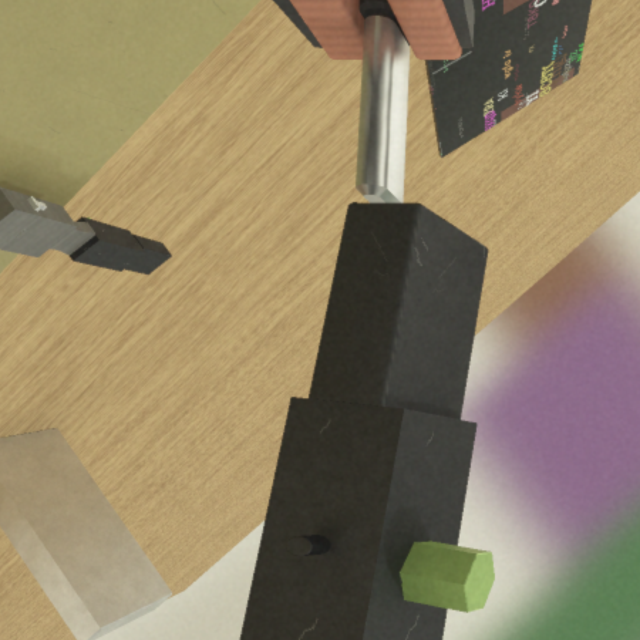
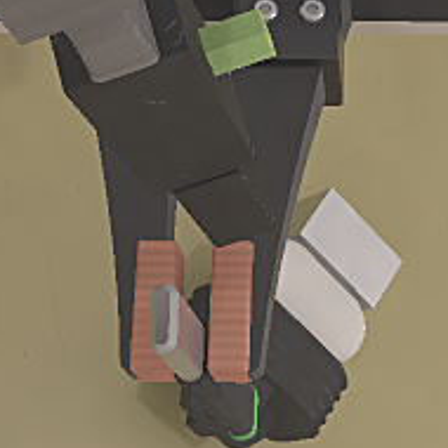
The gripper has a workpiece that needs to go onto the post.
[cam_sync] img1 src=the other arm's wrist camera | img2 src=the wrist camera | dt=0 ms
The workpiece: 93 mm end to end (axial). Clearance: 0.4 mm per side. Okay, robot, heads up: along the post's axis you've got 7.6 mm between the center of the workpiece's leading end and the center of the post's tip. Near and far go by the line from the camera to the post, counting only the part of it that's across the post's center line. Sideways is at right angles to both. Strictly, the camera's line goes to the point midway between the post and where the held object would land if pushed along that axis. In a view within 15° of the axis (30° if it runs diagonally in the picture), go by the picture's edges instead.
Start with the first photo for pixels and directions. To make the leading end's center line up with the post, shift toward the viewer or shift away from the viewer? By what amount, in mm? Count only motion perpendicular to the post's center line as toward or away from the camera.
away, 19 mm
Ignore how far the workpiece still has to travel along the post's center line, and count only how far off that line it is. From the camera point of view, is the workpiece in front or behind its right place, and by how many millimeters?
In front, 19 mm
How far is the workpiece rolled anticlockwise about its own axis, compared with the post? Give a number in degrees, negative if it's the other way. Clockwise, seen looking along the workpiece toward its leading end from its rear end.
18
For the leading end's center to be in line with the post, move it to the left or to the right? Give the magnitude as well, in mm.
left, 5 mm
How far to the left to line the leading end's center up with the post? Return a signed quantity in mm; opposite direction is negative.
5
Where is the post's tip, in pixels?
[379, 204]
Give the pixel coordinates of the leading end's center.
[423, 226]
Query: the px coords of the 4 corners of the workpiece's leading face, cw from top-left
[345, 201], [420, 201], [491, 248], [425, 246]
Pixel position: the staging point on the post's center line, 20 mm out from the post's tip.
[372, 352]
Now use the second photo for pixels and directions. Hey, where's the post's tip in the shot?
[162, 316]
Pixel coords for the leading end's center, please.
[232, 191]
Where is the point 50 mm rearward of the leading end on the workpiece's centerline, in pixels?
[107, 7]
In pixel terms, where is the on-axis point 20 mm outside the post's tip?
[132, 281]
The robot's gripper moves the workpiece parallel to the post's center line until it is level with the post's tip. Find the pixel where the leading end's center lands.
[239, 208]
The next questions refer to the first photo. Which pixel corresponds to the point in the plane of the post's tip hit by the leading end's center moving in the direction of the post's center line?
[426, 161]
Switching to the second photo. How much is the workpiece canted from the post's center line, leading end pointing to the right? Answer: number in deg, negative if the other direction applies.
4
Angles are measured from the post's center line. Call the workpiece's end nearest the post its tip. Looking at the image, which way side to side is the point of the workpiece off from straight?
Right
